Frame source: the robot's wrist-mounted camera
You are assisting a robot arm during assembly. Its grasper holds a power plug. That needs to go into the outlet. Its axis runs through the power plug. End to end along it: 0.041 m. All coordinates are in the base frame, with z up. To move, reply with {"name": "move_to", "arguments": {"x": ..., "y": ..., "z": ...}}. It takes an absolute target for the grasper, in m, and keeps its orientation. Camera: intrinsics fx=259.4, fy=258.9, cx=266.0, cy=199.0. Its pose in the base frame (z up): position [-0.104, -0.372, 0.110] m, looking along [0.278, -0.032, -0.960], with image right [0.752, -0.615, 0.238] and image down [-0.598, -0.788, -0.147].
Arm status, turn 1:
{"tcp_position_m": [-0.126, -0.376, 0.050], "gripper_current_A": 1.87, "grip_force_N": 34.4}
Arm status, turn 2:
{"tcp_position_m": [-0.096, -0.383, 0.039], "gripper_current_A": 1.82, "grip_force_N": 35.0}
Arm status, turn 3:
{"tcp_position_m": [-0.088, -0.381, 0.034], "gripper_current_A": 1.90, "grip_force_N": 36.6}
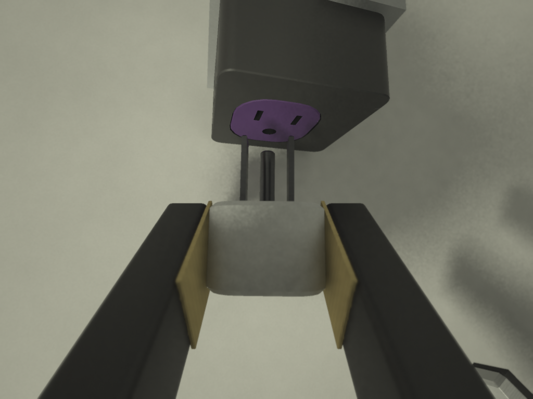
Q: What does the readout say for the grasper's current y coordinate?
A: -0.381 m
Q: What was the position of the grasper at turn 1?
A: [-0.126, -0.376, 0.050]
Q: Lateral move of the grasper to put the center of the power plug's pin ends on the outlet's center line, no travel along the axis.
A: {"name": "move_to", "arguments": {"x": -0.085, "y": -0.384, "z": 0.025}}
